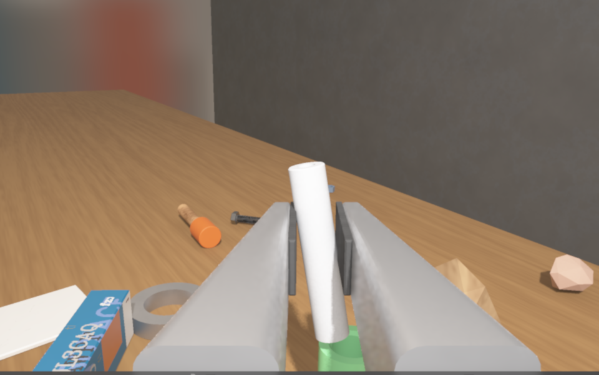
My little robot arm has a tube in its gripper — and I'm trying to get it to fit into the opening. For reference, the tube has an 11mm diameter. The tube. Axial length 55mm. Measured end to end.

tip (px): x=332, y=333
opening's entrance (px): x=351, y=343
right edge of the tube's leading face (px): x=349, y=332
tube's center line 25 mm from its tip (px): x=320, y=260
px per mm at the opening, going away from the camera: 1.8
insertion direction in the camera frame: [-0.02, 0.96, 0.29]
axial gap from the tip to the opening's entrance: 5.5 mm
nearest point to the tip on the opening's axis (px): x=352, y=329
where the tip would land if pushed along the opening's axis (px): x=331, y=348
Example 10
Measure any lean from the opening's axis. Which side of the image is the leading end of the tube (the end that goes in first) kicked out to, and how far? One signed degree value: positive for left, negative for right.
-10°
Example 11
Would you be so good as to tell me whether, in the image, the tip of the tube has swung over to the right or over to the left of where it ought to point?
It has swung 10° over to the right.
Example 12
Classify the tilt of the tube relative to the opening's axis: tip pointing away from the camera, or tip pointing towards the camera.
towards
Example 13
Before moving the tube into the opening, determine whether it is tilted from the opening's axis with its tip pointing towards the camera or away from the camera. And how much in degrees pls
4° towards
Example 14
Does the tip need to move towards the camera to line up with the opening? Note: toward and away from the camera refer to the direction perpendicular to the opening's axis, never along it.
no
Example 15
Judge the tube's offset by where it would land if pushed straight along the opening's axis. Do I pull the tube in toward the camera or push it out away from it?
Push it out away from the camera, 3.7 mm.
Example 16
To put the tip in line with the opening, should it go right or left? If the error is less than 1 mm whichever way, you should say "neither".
right
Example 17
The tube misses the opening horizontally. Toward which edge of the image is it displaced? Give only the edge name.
left
